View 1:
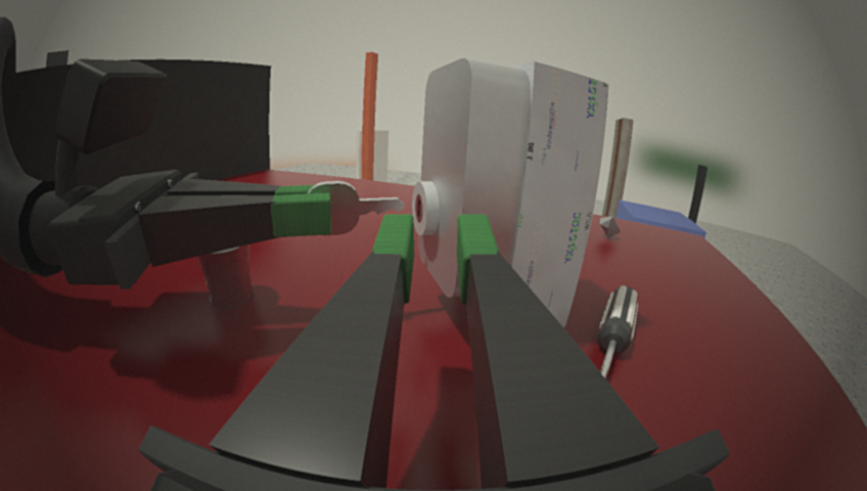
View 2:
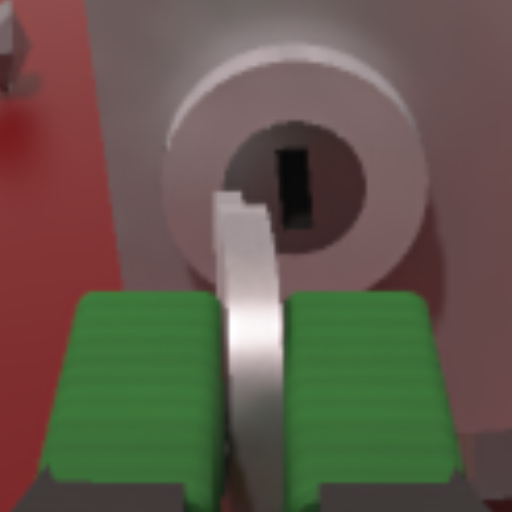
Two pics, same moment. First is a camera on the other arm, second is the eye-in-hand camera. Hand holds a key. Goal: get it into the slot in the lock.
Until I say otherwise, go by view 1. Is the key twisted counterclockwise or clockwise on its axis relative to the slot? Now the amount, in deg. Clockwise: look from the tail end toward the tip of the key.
Clockwise, 5°

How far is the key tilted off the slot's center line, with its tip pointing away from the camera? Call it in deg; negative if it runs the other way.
3

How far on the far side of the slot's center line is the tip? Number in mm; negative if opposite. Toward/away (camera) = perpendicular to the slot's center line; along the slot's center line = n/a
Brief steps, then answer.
View 1: tip at (403, 205), slot at (418, 208)
View 2: tip at (226, 218), slot at (294, 188)
Let g be the gap along the axis, d the offset away from view 1's camera, and s the offset downward in view 1
s ≈ -1.6 mm
In view 1 it looks 7.4 mm out along the axis: 0.96 g + 0.27 d = 7.4
In view 2 it looks -6.3 mm across the axis (right is positive): -0.96 d + 0.28 s = -6.3
Solving: g = 6.0 mm, d = 6.1 mm
Answer: 6.1
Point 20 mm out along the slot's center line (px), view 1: (376, 209)
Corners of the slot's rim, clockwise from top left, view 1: (418, 199), (420, 200), (419, 217), (417, 215)
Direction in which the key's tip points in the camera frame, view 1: [0.93, -0.07, 0.36]
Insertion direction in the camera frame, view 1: [0.95, -0.05, 0.31]
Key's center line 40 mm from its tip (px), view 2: (251, 439)
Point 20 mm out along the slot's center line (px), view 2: (300, 276)
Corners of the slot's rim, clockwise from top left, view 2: (275, 149), (307, 146), (313, 227), (282, 230)
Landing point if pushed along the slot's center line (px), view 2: (228, 194)
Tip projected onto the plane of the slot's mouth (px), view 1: (415, 205)

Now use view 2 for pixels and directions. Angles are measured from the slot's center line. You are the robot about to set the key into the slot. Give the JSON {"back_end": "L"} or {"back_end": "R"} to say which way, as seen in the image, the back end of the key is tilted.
{"back_end": "R"}

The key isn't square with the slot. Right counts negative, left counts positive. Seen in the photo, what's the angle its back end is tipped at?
-3°
